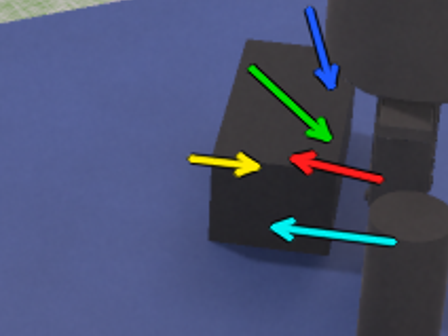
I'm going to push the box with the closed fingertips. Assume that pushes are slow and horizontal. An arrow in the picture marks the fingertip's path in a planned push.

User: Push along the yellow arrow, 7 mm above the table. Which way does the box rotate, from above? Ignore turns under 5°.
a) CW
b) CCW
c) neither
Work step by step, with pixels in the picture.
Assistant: The push goes from (191, 158) to (255, 166).
In the picture, it goes mostly right.
The center of mass is at (285, 142). Projected to the push's height, it's at (283, 171).
The push's line passes through the center of mass.
Pushing right, through the center of mass, slides it with almost no turn.
Answer: c
